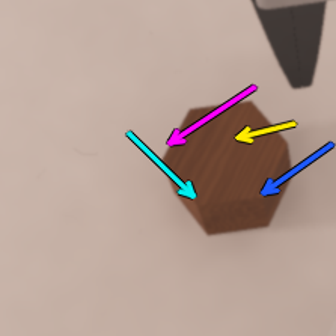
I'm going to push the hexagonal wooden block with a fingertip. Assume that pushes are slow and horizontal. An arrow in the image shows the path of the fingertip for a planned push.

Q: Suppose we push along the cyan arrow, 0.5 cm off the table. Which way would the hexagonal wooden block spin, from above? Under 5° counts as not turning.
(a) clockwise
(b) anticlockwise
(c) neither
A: b
